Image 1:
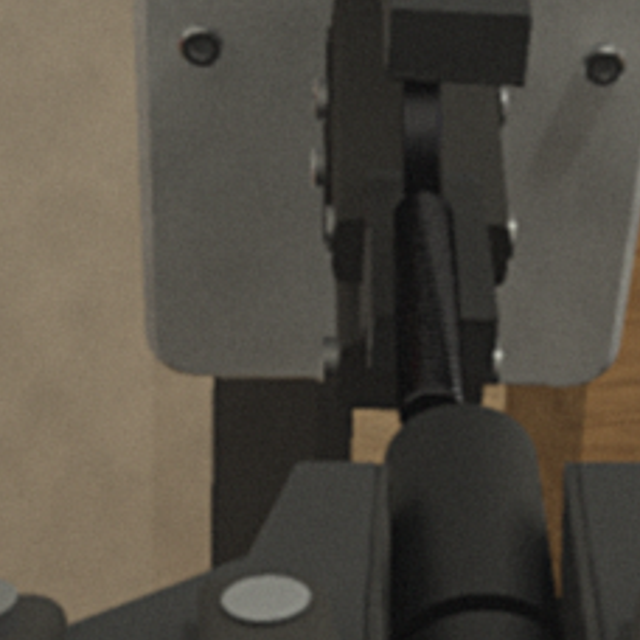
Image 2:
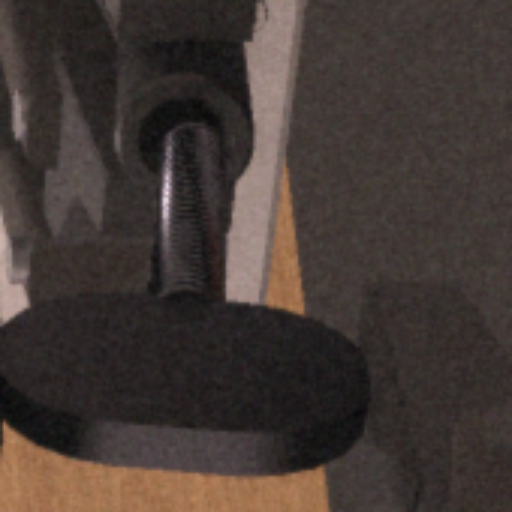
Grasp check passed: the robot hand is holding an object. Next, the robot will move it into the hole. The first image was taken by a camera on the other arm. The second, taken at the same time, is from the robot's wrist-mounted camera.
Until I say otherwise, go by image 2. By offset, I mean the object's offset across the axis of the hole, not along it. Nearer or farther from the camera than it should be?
nearer
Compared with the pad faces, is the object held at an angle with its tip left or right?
right
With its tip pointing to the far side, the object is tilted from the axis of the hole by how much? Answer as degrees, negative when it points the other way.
-1
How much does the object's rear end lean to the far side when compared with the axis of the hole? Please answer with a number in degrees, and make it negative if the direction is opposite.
1
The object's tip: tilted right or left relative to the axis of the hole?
right
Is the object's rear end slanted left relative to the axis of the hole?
yes
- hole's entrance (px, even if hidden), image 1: (459,462)
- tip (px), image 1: (432,417)
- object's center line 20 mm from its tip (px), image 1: (424,256)
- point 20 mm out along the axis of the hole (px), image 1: (443,300)
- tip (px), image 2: (194,152)
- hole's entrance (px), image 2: (185,141)
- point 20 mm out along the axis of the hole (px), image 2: (189,256)
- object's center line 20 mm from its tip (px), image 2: (187,278)
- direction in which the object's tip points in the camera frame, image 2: [0.02, -0.47, 0.88]
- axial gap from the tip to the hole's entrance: 0.6 cm
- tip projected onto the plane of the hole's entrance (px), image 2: (193,122)
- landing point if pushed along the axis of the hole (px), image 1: (436,468)
